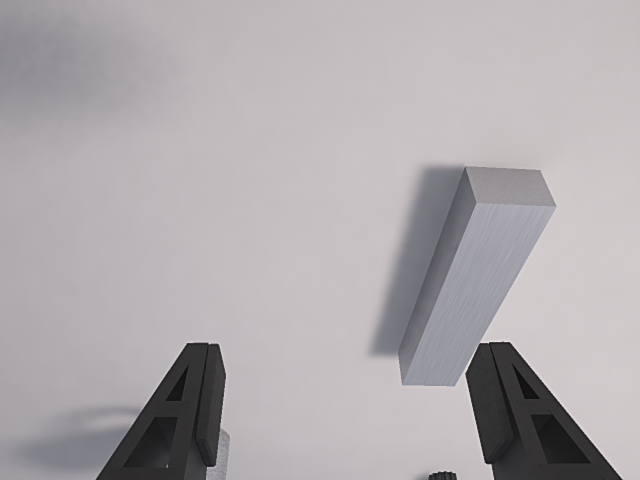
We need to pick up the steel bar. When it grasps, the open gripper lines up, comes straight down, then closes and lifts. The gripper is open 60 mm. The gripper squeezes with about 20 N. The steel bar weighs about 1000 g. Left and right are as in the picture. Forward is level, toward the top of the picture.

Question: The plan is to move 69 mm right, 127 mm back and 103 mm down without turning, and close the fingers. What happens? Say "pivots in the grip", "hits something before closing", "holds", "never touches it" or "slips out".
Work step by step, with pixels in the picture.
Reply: Open fingertips: (399, 307) and (507, 307)
Their height above the table: 12 mm
Way in: clear.
The fingers overlap it by 11 mm from their tips.
Width at the pads: 34 mm
Once gripped, the pads press on it head-on.
Weight: about 1000 g
Center of mass: (458, 296), 10 mm horizontally from the middle of where it's gripped
The pads can hold that.
Answer: holds
